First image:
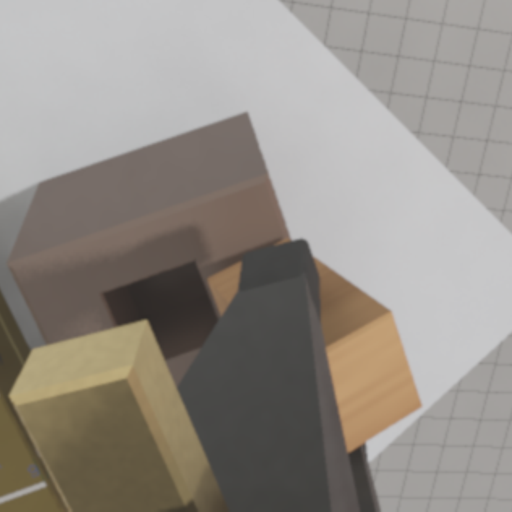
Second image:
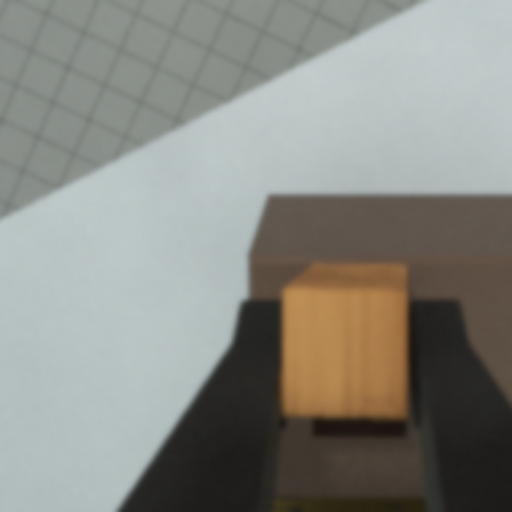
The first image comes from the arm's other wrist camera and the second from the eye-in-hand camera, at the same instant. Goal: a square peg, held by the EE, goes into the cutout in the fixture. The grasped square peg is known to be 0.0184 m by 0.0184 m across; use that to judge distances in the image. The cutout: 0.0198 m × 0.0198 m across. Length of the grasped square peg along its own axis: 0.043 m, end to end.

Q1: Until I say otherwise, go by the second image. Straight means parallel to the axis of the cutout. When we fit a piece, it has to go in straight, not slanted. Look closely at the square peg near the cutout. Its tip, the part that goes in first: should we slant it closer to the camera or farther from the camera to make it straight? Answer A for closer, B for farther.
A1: A
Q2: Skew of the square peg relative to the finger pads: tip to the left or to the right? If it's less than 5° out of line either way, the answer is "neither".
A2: neither
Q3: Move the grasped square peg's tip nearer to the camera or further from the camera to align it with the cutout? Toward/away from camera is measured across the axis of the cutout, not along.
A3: Further
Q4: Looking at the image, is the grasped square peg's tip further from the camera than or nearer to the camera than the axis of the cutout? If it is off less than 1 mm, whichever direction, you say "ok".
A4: Nearer
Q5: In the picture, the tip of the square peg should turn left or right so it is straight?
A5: left
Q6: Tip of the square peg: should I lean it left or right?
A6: Left.
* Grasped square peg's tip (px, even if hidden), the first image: x=261, y=296
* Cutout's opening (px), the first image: x=165, y=317
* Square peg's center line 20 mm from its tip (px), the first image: x=300, y=332
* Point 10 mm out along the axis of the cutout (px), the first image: x=165, y=345
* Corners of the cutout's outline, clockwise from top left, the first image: x=102, y=294, x=195, y=261, x=226, y=340, x=136, y=372
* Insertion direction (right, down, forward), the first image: [-0.16, -0.30, 0.94]
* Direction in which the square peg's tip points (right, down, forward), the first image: [-0.40, -0.14, 0.90]
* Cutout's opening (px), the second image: x=359, y=394
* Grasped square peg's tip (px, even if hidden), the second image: x=360, y=310
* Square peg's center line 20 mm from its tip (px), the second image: x=354, y=327
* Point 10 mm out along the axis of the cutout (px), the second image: x=359, y=421
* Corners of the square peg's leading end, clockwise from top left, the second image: x=318, y=266, x=404, y=267, x=403, y=356, x=316, y=354
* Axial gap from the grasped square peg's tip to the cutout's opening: 4 mm
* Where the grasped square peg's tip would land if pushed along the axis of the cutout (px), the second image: x=360, y=301
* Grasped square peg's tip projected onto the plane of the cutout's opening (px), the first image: x=259, y=285
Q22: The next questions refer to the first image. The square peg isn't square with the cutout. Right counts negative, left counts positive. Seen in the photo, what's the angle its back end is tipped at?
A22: -15°
